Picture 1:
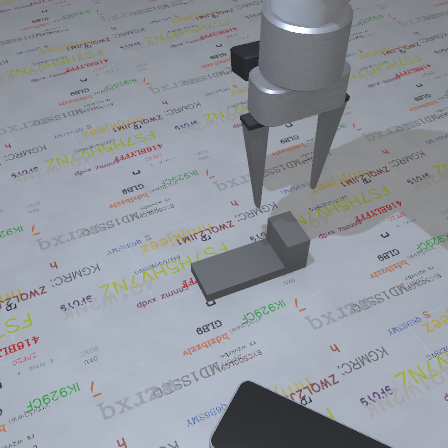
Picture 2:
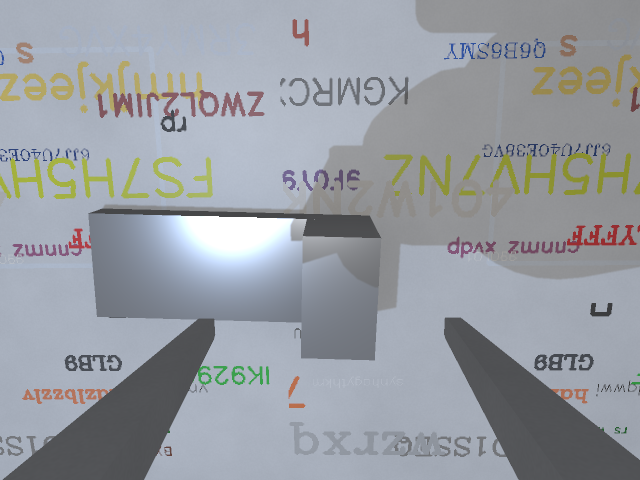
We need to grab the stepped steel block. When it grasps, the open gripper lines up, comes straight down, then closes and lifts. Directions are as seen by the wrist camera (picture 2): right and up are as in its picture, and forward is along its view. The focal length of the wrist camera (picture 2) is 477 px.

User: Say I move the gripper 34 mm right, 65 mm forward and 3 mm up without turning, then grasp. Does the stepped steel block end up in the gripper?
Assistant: No
